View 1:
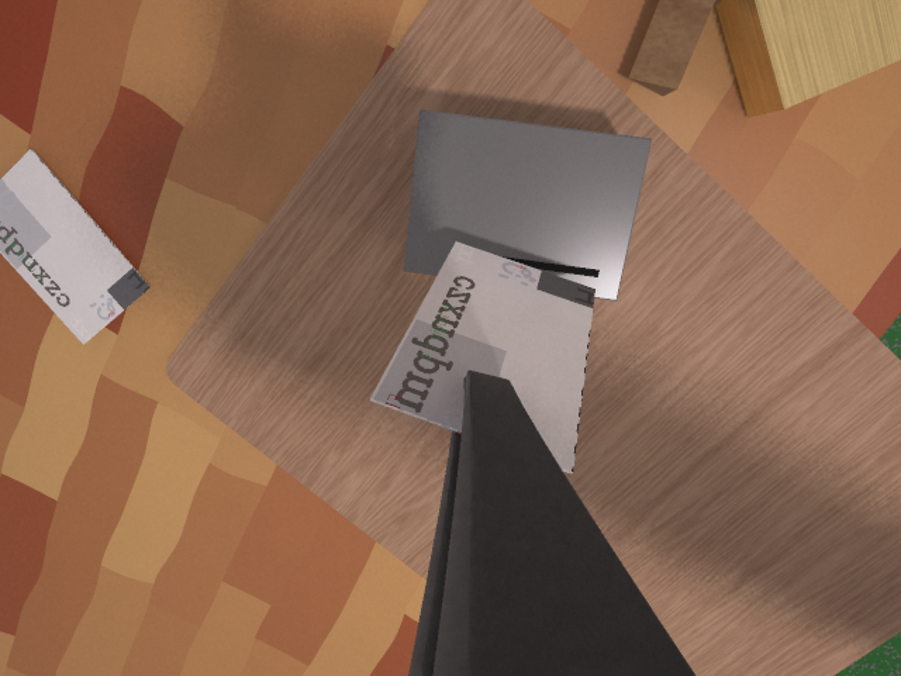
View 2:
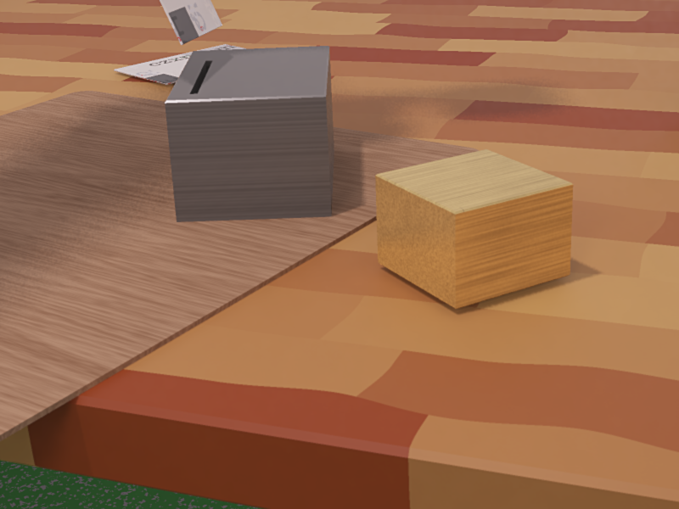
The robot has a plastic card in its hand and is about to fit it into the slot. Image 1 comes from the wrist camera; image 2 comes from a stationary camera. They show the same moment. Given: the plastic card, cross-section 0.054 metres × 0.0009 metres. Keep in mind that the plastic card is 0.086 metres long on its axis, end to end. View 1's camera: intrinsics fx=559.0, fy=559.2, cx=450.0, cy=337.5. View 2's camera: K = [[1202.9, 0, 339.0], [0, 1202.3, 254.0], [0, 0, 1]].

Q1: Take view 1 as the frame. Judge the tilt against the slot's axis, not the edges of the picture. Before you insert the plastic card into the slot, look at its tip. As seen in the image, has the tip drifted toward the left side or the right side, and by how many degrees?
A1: The right side, 10.5 degrees

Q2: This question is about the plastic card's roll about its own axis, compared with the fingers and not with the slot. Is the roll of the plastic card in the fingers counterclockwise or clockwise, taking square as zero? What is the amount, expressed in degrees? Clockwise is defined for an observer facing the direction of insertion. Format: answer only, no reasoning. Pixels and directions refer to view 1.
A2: 0.0°

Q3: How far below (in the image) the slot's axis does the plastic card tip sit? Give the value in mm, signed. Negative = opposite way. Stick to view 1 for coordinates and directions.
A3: -1.9

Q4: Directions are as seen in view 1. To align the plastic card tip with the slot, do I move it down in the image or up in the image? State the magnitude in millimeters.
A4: down, 1.9 mm

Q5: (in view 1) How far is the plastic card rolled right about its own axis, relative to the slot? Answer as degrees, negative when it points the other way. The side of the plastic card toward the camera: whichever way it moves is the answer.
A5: +9.6

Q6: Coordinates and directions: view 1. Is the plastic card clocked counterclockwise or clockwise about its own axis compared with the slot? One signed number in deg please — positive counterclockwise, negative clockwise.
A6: -9.6

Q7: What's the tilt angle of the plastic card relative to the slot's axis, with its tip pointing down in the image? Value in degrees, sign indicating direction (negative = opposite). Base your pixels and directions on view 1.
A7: -21.0

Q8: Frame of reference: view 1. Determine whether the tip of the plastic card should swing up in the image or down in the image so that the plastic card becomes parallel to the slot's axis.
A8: down

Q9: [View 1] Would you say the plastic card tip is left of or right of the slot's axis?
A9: left

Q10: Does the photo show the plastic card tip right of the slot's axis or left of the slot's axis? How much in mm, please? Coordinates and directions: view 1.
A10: left, 2.0 mm
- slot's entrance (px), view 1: (528, 263)
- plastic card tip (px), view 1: (524, 265)
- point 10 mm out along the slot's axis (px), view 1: (529, 268)
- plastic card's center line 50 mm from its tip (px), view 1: (498, 348)
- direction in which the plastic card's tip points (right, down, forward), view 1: [0.26, -0.60, 0.76]
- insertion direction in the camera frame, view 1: [0.09, -0.28, 0.96]
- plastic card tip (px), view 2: (202, 34)
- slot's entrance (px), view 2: (201, 76)
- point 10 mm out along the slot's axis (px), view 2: (199, 52)
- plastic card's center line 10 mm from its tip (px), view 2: (192, 12)
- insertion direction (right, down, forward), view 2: [0.04, 0.92, 0.38]
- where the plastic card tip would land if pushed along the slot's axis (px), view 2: (206, 75)
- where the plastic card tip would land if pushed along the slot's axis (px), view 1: (523, 259)

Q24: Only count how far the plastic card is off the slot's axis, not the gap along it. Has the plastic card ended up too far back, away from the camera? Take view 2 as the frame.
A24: Yes
